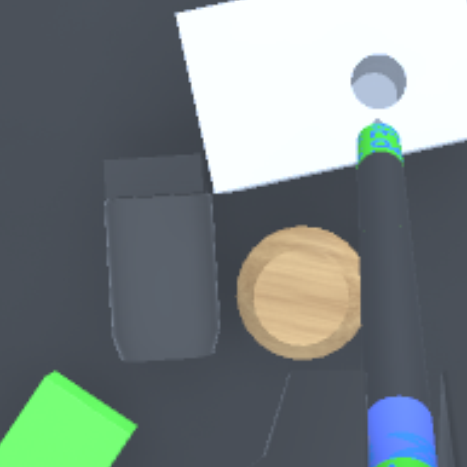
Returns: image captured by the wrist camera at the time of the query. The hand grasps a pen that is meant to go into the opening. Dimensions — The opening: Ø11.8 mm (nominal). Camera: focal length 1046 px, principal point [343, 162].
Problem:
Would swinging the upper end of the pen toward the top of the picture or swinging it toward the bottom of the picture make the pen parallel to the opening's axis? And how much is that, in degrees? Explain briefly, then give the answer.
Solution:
Leading end at [377, 120]
50 mm back along its center line: [386, 255]
If it were straight, that would be at [387, 100]
The difference has a component of 154.6 px toward the bottom of the picture
At about 6.64 px/mm, that's 154.6 / 6.64 = 23.3 mm
Its upper end leans asin(23.3 / 50) = 28° that way, so its leading end points toward the top of the picture
Answer: up, 28 degrees
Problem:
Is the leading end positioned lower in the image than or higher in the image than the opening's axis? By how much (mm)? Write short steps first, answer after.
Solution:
Leading end at [377, 120], opening at [378, 81]
Gap along the axis ≈ 18.3 mm
Pushed straight in, it lands at [374, 125]
Its miss has a component of 44.0 px toward the bottom of the picture
Scale that way ≈ 4.68 px/mm
Offset = 44.0 / 4.68 = 9.4 mm
Answer: lower, 9.4 mm
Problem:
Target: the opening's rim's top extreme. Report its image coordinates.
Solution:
[378, 53]
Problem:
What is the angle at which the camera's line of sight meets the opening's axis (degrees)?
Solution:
6 degrees
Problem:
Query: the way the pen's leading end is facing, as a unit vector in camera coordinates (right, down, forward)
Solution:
[0.00, -0.45, 0.89]
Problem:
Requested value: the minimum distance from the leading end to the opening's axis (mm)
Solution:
9.4 mm
